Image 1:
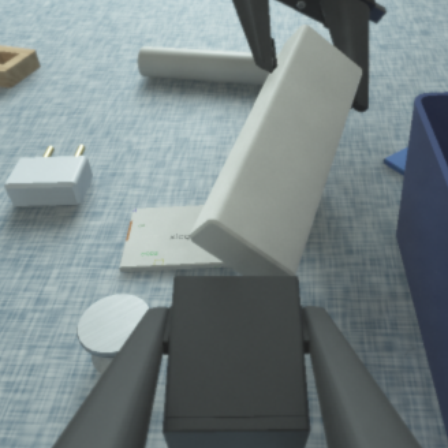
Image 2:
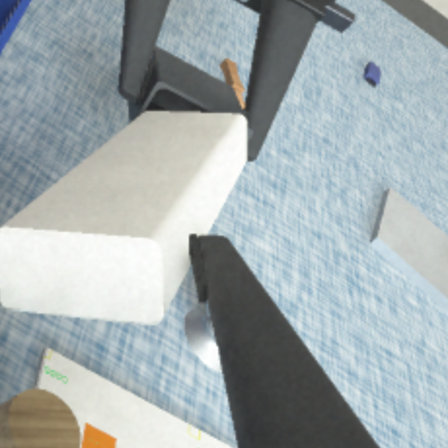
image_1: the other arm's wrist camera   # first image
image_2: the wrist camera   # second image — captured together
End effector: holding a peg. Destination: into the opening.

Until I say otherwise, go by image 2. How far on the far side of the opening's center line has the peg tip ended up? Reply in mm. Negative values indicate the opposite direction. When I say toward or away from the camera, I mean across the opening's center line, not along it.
-2

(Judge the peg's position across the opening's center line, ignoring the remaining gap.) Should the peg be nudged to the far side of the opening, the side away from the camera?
Yes

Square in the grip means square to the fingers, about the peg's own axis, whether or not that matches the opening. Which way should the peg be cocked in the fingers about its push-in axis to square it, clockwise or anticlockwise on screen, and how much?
clockwise, 2°

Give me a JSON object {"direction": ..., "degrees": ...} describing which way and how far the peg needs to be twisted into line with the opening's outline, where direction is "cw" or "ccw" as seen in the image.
{"direction": "cw", "degrees": 32}

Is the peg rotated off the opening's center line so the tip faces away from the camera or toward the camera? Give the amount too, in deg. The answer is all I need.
away, 13 degrees

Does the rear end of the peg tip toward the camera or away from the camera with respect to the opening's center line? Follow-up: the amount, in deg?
toward, 13 degrees

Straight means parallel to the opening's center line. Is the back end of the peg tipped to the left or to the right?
left

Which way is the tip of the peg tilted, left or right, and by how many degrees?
Right, 15 degrees
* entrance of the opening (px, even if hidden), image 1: (236, 292)
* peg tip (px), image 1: (240, 258)
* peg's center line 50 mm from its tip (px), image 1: (283, 154)
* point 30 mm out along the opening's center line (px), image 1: (236, 216)
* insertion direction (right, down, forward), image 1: [0.01, 0.79, -0.61]
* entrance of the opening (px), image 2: (191, 130)
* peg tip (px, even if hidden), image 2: (193, 138)
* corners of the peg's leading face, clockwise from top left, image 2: (144, 112), (243, 116), (243, 164), (145, 159)
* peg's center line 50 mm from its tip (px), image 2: (155, 182)
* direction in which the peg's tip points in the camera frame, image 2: [0.30, -0.19, 0.94]
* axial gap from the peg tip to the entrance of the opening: 12 mm
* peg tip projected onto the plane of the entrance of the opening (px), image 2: (189, 124)
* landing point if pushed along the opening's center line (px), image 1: (241, 290)
